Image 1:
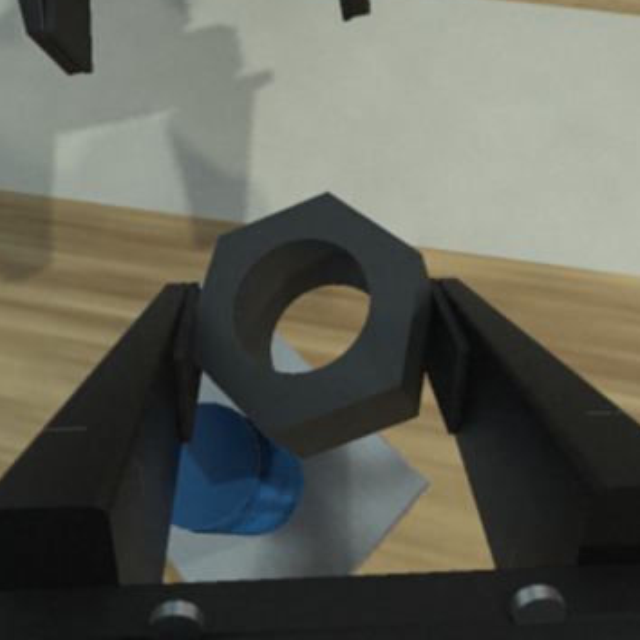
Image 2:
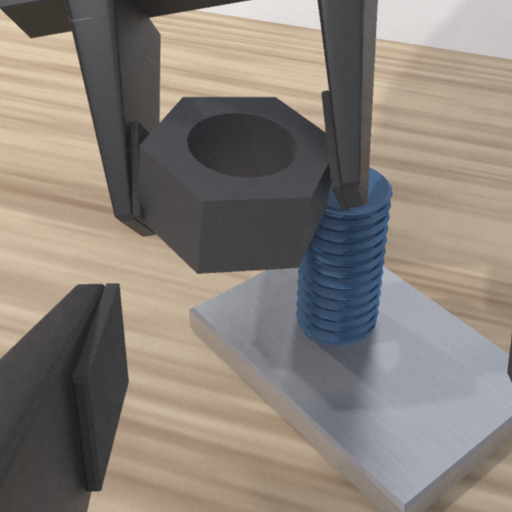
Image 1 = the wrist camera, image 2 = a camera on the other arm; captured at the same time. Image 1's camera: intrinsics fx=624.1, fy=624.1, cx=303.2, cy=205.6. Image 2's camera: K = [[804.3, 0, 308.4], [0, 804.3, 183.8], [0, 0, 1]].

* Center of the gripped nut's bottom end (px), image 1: (329, 342)
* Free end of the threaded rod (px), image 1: (199, 463)
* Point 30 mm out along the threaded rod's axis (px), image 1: (134, 440)
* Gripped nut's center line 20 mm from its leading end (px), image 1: (300, 302)
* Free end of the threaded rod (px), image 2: (347, 184)
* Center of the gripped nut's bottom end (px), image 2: (235, 214)
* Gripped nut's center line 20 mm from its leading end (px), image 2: (242, 145)
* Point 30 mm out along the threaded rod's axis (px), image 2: (355, 79)
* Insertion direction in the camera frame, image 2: [-0.04, 0.83, 0.55]
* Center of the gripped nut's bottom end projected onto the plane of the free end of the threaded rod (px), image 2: (235, 227)
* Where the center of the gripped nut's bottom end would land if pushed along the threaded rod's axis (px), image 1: (332, 347)
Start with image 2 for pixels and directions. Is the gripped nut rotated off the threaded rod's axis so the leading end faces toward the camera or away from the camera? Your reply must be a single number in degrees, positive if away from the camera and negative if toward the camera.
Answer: 4
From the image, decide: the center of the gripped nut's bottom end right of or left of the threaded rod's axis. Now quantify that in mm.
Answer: Left, 27.3 mm
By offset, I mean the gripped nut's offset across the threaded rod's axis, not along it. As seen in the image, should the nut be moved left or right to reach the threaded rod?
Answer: Right
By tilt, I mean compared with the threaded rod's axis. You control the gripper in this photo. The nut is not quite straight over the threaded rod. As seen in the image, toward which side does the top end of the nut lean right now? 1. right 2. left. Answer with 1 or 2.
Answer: 1
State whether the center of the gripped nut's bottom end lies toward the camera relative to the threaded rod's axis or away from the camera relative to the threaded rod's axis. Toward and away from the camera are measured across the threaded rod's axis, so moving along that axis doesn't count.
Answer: Toward
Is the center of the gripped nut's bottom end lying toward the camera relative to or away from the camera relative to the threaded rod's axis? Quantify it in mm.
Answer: Toward, 19.7 mm
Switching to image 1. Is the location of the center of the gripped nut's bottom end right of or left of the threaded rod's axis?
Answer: Right
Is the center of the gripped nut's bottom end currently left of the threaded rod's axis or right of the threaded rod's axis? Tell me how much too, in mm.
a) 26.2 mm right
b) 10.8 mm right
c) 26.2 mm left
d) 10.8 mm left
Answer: a
